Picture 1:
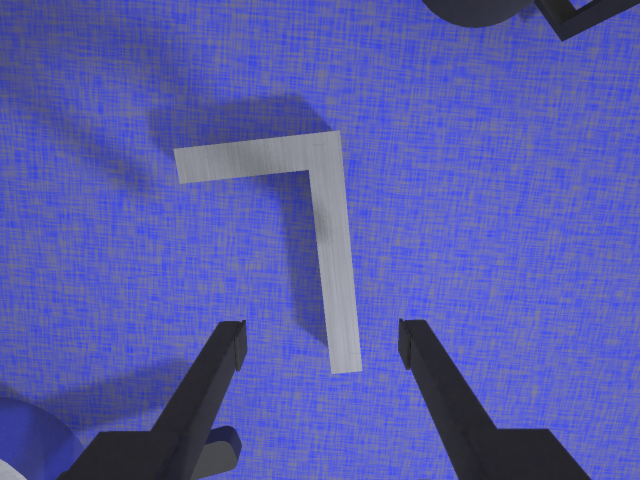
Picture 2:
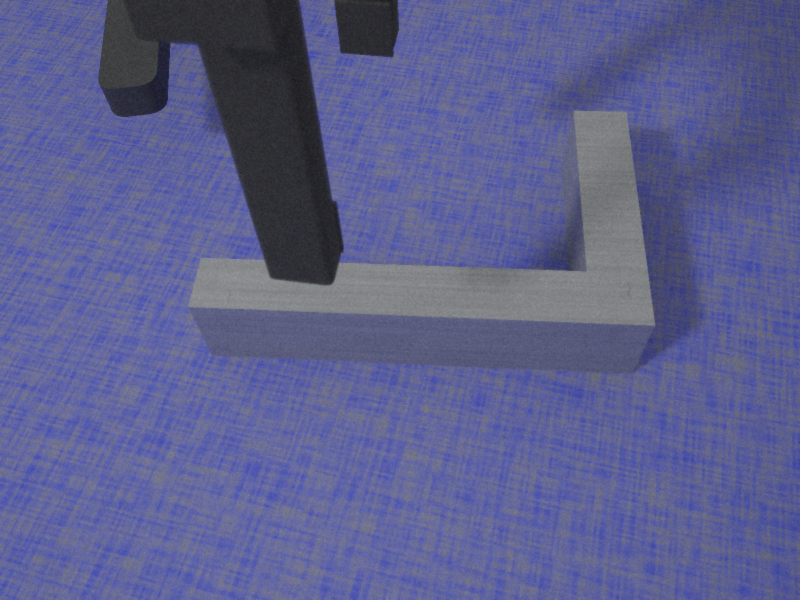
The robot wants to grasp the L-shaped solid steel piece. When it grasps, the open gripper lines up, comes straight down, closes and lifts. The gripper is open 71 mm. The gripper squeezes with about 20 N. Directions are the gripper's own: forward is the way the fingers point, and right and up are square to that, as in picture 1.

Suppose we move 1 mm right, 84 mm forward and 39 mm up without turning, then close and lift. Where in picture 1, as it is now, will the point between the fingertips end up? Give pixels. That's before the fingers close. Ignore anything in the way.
(323, 224)

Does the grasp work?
Yes.
